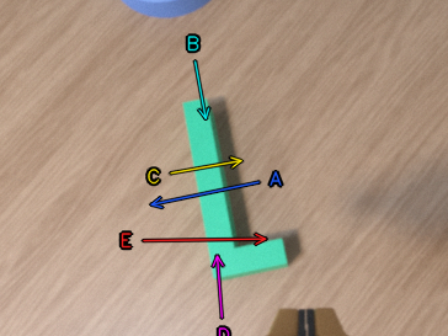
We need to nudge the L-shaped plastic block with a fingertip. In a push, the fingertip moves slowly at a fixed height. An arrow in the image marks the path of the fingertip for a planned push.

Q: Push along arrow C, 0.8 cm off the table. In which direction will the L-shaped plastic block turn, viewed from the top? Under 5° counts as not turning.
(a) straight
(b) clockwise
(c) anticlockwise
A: b
